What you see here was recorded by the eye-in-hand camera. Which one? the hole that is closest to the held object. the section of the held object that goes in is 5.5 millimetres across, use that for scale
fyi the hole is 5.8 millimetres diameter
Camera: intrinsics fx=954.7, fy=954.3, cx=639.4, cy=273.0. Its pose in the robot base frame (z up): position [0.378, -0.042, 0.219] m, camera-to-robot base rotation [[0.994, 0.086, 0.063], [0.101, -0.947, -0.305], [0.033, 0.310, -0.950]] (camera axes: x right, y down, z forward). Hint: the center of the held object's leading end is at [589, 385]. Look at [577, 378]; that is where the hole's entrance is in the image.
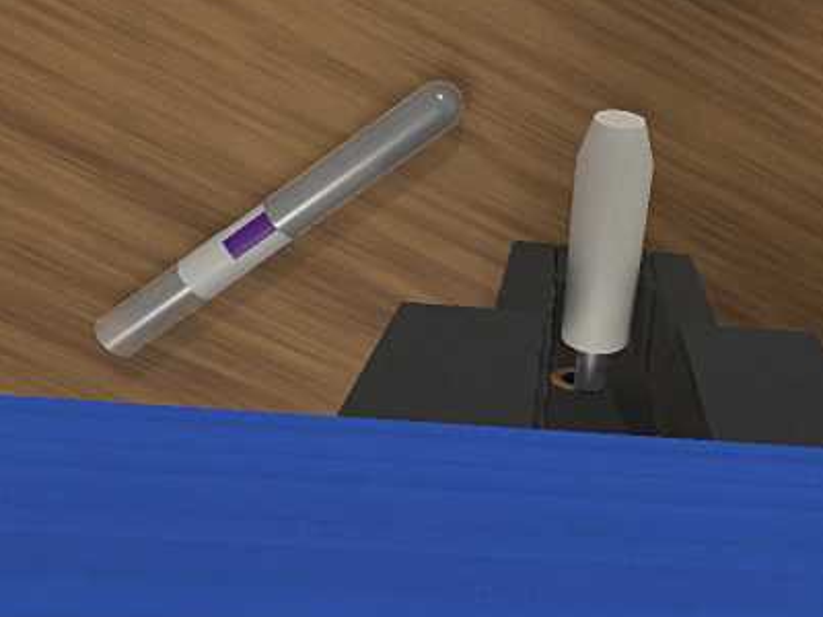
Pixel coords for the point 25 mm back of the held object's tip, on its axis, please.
[603, 263]
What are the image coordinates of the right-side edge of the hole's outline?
[592, 380]
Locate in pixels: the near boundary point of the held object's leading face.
[588, 392]
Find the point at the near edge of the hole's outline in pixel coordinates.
[576, 385]
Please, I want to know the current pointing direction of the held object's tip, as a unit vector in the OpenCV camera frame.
[-0.12, 0.87, 0.48]
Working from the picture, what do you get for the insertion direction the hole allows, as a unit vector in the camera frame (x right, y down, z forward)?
[-0.10, 0.95, 0.31]
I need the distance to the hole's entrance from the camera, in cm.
17.5 cm
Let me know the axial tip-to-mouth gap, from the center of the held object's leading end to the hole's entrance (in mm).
0.5
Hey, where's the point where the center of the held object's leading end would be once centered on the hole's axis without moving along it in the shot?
[577, 376]
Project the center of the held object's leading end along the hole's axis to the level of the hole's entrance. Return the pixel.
[589, 388]
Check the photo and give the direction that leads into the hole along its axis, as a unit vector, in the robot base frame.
[0.00, -1.00, 0.00]
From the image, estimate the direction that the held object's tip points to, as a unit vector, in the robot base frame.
[-0.01, -0.98, -0.19]
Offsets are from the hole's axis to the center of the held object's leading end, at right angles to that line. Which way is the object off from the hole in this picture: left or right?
right
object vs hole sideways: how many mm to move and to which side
2.3 mm, left
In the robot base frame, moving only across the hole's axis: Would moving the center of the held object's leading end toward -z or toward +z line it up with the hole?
-z
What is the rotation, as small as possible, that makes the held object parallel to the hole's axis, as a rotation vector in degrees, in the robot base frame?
[-11, 0, 1]
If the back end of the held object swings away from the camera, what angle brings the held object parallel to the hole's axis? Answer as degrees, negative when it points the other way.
11.0
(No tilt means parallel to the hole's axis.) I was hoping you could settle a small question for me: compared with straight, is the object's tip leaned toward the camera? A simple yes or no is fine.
No
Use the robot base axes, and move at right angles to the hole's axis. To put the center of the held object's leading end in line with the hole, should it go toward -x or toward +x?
-x
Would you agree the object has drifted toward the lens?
Yes
